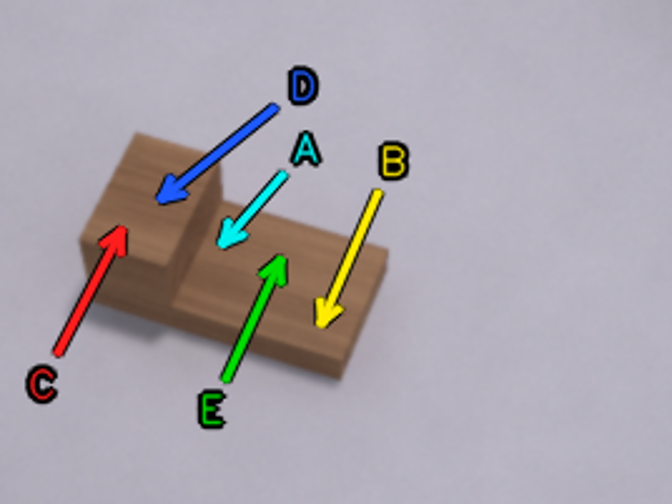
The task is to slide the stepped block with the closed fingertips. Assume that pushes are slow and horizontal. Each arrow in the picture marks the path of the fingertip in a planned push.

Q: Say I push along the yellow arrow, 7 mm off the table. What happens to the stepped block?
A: It slides, and turns clockwise by about 35° (seen from above).
